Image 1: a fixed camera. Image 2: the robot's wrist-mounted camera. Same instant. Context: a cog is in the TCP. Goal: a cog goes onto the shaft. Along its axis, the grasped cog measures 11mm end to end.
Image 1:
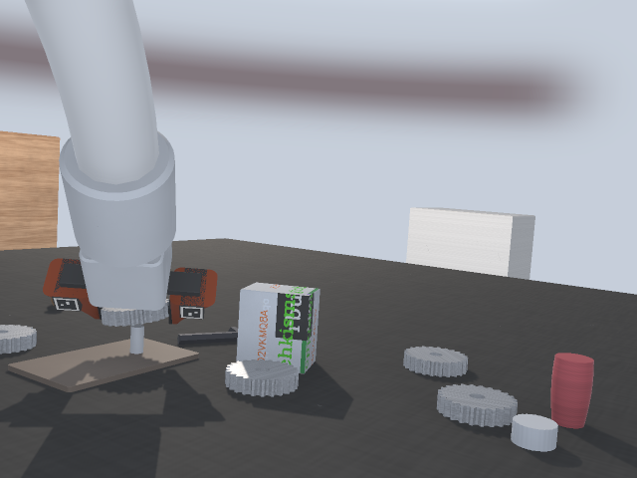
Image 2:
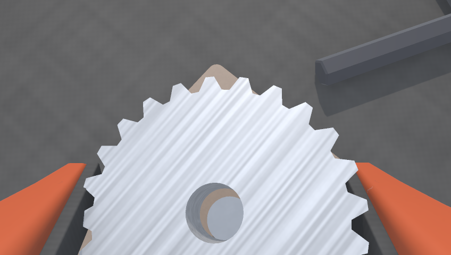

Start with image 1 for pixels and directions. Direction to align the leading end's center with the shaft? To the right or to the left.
Right
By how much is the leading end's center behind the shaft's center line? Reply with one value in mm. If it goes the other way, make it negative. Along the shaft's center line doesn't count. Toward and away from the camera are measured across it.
1.2
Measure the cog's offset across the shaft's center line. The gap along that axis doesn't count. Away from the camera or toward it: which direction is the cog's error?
Away from the camera.
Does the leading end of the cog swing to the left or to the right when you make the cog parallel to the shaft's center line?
Left
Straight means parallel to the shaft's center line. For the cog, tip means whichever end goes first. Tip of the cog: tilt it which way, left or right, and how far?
8° to the left
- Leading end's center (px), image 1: (136, 318)
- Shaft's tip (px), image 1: (137, 326)
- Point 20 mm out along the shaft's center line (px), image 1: (138, 299)
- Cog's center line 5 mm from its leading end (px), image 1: (136, 311)
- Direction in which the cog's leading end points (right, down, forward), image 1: [0.08, 0.99, 0.10]
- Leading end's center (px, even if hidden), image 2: (224, 213)
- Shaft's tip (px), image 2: (229, 219)
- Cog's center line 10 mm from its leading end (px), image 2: (214, 212)
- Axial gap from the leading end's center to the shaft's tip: 5.5 mm
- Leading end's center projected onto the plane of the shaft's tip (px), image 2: (224, 214)
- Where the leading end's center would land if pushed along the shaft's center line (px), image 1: (136, 325)
